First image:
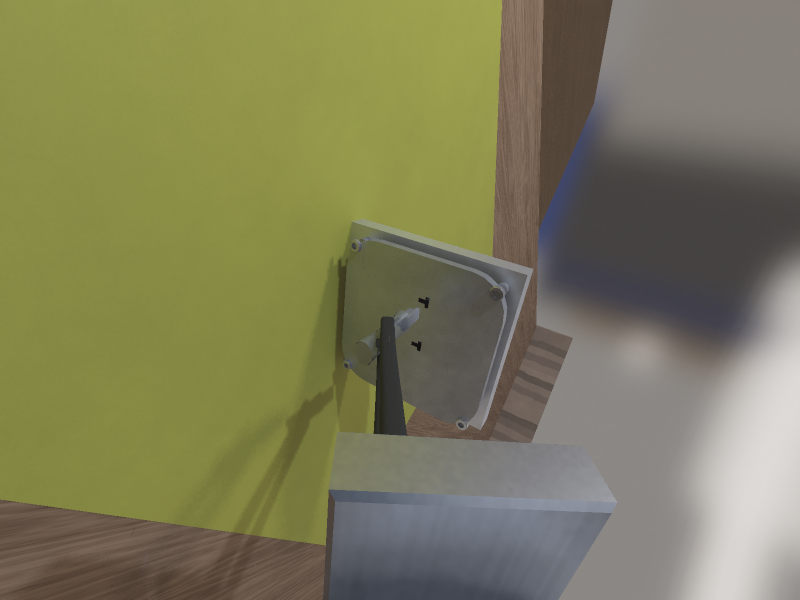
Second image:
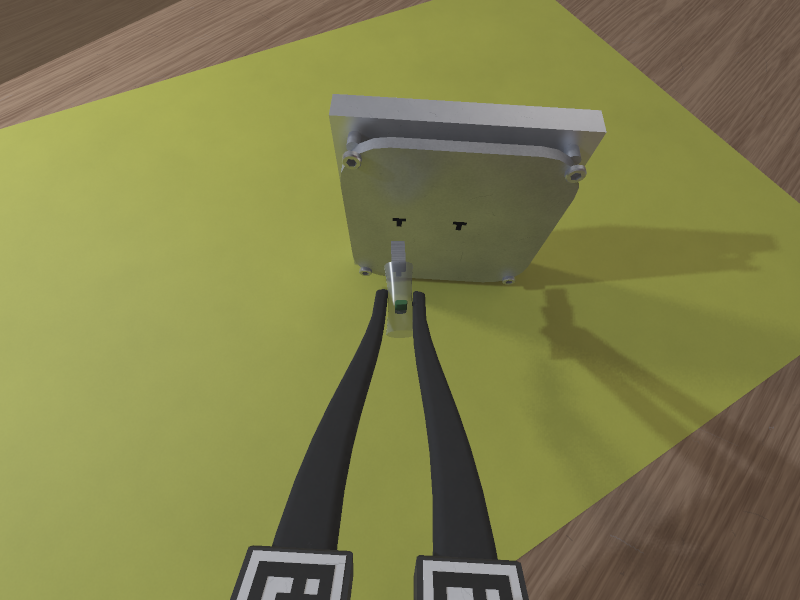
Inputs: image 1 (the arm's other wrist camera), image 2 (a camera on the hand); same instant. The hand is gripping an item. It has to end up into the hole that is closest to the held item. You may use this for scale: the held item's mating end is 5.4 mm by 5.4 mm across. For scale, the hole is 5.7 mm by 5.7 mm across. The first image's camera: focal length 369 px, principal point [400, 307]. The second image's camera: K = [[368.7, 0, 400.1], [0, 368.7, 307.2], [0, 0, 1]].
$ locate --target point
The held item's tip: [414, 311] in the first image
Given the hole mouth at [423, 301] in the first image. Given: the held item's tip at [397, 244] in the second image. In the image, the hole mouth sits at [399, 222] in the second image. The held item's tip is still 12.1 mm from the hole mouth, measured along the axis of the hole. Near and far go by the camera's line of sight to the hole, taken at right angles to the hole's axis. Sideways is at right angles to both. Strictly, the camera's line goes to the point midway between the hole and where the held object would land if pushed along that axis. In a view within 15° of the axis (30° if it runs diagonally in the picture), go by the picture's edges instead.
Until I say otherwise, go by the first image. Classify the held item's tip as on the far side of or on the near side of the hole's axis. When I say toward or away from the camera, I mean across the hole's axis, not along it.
Near side
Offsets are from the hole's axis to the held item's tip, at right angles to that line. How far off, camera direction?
1 mm too close to the camera.
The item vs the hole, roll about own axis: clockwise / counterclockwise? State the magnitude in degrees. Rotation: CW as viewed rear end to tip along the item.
0.0°
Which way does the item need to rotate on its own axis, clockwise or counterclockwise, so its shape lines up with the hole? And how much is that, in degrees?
0.0°
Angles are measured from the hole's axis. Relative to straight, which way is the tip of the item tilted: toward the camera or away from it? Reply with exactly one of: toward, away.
toward
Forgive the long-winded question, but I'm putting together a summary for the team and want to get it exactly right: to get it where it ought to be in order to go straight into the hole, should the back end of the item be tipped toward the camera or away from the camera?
Toward
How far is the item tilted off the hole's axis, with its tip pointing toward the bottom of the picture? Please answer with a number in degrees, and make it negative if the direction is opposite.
-3.2
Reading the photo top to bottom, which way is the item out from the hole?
Toward the bottom
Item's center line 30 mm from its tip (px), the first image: [375, 343]
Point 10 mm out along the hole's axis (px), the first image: [413, 308]
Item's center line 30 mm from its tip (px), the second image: [400, 314]
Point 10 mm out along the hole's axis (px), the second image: [397, 242]
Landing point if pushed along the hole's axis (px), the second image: [399, 219]
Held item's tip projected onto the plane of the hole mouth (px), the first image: [426, 302]
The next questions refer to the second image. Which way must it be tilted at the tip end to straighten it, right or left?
right
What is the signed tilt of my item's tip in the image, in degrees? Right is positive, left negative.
-5.6°
